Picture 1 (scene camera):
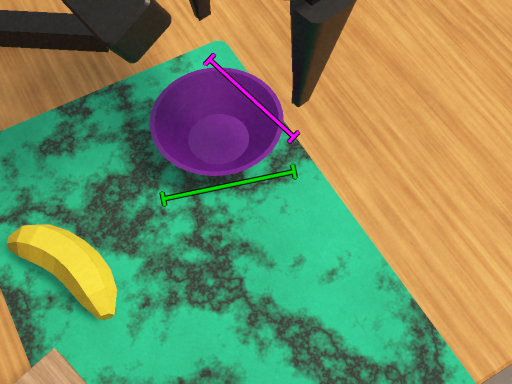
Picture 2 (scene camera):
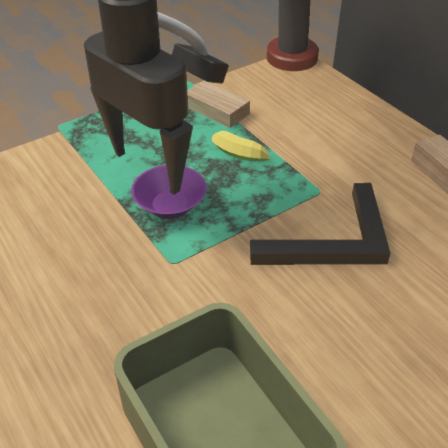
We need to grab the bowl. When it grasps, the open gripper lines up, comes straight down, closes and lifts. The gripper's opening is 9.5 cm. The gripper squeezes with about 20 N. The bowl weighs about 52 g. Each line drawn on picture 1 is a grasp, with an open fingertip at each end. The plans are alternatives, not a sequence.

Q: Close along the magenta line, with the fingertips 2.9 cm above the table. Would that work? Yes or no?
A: No

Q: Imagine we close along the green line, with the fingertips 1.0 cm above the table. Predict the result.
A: It slips out as the fingers close.
